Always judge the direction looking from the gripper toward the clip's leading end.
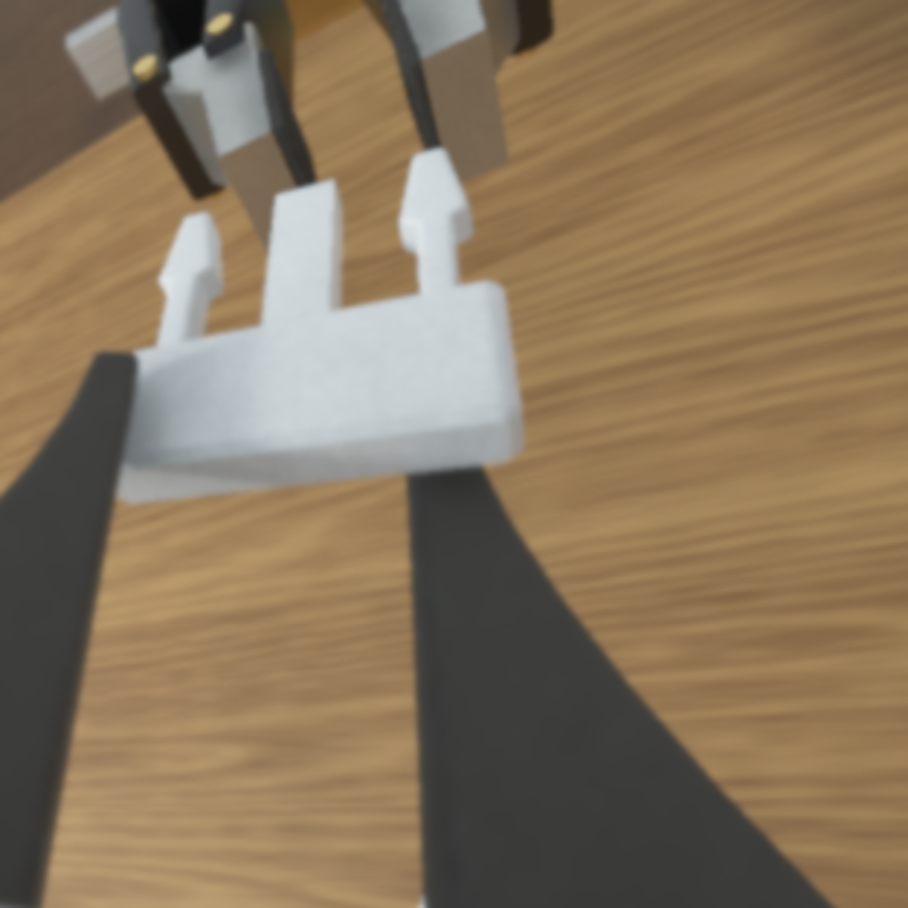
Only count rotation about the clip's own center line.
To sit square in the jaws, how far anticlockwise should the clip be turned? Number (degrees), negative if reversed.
-25
